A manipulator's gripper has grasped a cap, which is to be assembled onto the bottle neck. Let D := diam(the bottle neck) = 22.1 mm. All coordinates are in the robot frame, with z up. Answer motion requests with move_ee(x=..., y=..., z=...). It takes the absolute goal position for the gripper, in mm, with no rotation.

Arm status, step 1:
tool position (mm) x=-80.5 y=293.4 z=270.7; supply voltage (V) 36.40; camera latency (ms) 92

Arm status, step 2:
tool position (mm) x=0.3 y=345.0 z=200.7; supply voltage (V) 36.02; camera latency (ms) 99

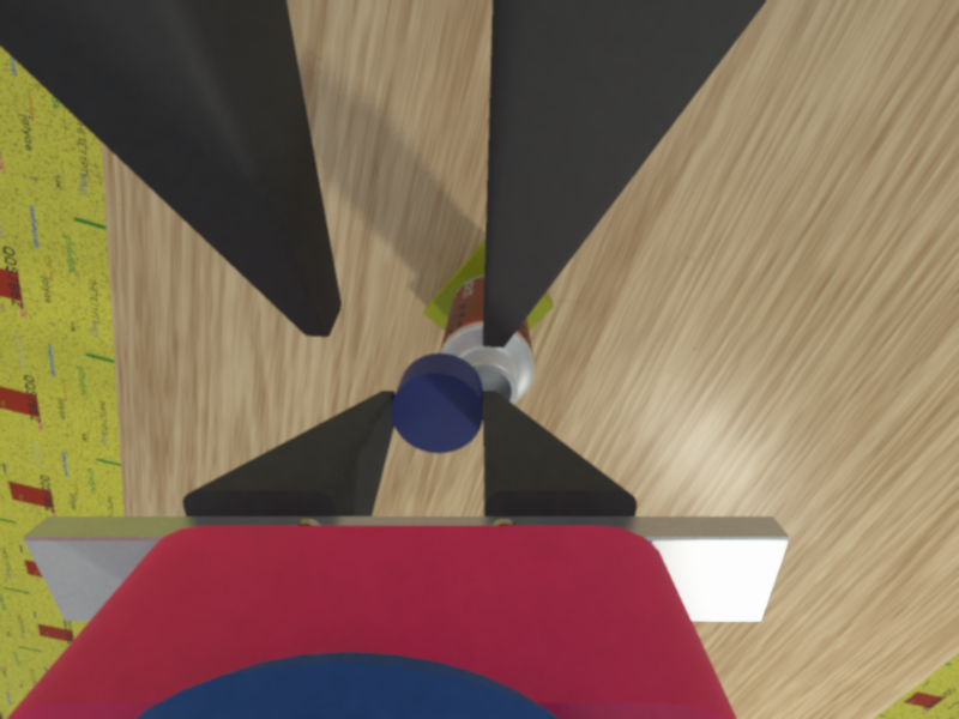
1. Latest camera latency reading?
99 ms
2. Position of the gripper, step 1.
x=-80.5 y=293.4 z=270.7
